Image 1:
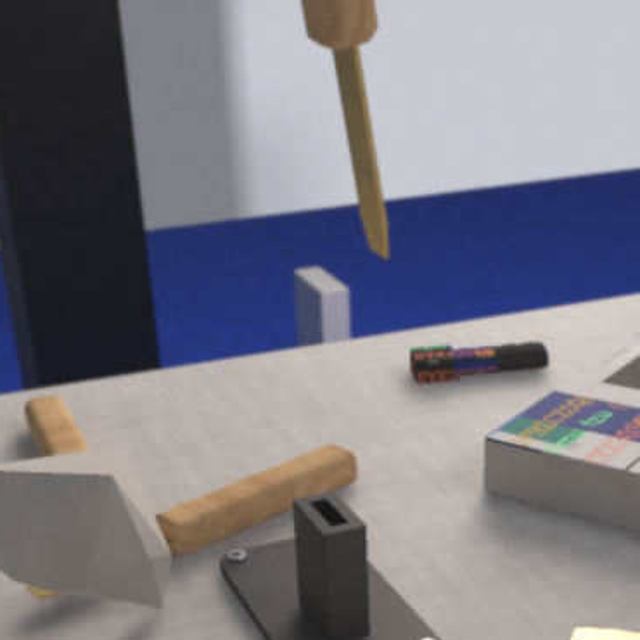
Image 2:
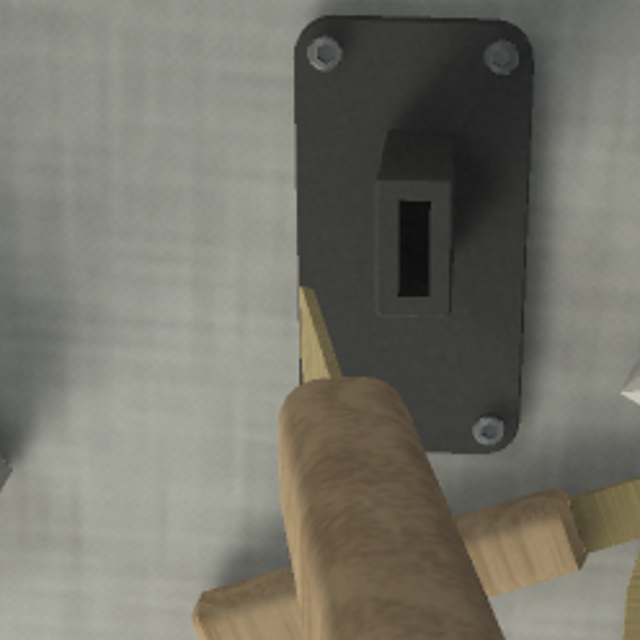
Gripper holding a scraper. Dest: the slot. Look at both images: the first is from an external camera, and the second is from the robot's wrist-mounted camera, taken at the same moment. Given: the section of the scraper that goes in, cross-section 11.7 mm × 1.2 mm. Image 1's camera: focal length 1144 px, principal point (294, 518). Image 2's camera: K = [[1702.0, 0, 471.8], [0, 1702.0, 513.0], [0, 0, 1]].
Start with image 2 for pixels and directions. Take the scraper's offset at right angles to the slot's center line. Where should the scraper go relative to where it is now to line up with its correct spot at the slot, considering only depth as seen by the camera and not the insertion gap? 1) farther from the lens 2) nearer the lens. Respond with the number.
1

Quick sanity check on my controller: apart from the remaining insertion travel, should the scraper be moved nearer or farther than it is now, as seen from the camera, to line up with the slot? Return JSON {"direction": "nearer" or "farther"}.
{"direction": "farther"}

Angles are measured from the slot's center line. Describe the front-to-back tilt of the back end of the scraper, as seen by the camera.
Leaning toward the camera

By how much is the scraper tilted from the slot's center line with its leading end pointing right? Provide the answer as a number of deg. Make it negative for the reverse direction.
-9

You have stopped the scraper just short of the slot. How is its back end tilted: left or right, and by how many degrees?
Right, 9°
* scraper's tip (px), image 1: (379, 253)
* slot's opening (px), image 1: (328, 512)
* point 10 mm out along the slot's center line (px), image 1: (326, 476)
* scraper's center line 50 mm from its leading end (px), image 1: (339, 15)
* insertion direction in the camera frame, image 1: [0.06, 0.89, 0.46]
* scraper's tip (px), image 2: (302, 320)
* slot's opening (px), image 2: (414, 249)
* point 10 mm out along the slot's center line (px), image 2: (411, 268)
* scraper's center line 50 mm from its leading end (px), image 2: (347, 470)
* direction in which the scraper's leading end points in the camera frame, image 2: [-0.17, -0.37, 0.91]
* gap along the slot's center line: 67 mm
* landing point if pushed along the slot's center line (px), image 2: (344, 176)
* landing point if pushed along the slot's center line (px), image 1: (385, 521)

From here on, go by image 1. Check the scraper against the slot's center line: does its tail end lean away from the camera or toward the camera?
toward

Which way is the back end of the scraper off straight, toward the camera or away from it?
Toward the camera, by 7°.
